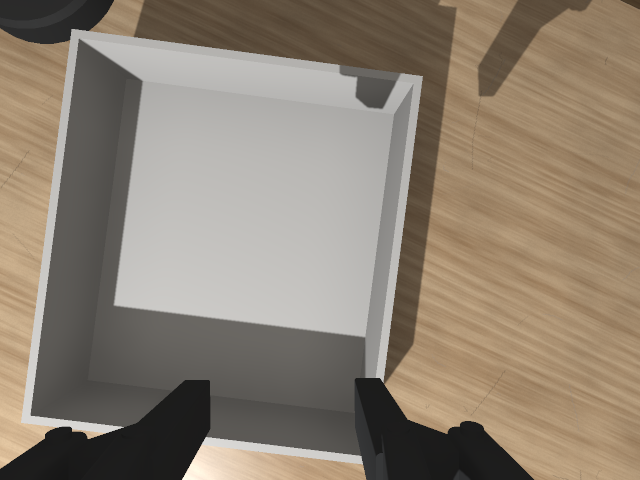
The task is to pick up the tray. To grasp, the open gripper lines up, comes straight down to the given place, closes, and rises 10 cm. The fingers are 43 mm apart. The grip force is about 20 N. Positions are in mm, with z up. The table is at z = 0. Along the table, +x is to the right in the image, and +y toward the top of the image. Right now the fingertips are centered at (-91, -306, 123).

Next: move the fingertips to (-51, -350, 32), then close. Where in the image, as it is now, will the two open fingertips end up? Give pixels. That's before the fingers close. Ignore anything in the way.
(331, 413) and (411, 412)

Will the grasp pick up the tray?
Yes.

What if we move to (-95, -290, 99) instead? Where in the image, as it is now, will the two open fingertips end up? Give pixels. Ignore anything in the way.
(217, 331) and (337, 330)

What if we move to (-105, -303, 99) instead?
(190, 366) and (309, 365)

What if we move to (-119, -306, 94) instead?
(155, 372) and (271, 370)

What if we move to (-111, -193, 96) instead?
(176, 64) and (293, 64)

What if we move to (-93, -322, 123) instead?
(204, 457) and (348, 455)

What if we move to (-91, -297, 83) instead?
(237, 338) and (344, 337)
